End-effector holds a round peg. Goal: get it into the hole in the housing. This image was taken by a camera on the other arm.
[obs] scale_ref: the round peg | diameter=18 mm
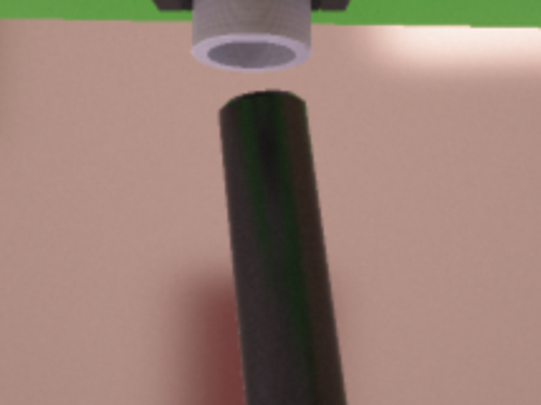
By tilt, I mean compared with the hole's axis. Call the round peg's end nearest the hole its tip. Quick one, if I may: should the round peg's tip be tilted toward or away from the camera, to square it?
Toward
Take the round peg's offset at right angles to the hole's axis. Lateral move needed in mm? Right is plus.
-2.1 mm
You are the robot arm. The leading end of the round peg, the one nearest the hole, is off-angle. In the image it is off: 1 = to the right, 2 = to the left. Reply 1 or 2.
2
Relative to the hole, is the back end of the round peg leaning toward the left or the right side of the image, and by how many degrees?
Toward the right side, 6.6 degrees
